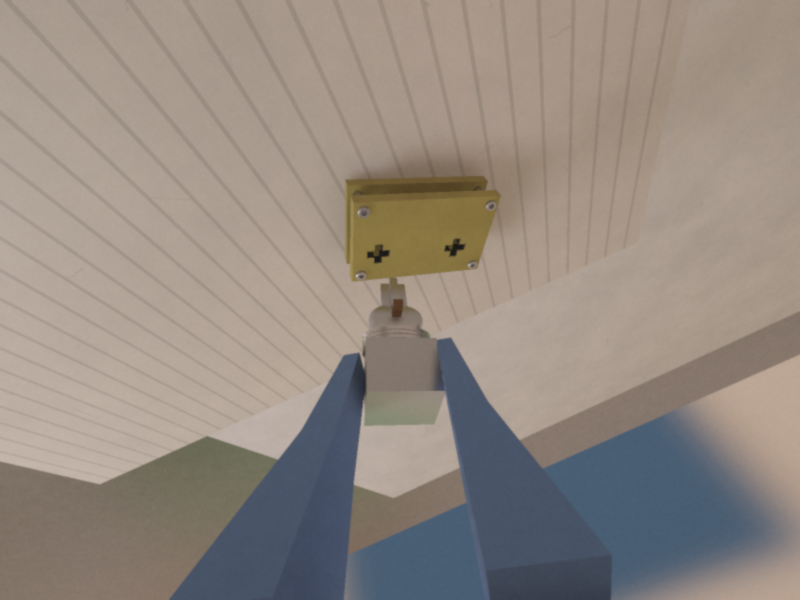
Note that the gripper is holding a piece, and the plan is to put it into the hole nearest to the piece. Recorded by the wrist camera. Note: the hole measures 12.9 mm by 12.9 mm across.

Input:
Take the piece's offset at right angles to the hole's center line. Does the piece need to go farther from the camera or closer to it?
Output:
Farther from the camera, by 2.1 mm.

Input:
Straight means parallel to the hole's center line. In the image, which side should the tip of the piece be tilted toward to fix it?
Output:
Left

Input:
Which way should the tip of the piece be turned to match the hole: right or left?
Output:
Left

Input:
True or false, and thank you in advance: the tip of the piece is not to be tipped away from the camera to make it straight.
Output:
True

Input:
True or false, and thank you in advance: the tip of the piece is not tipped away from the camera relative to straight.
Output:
False

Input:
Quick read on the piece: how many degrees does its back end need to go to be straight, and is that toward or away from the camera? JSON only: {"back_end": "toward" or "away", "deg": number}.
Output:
{"back_end": "away", "deg": 4}

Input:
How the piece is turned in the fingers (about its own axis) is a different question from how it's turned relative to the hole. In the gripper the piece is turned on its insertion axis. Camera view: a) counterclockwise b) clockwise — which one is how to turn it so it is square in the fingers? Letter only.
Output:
a

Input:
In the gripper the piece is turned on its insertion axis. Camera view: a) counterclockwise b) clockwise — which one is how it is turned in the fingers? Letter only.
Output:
b
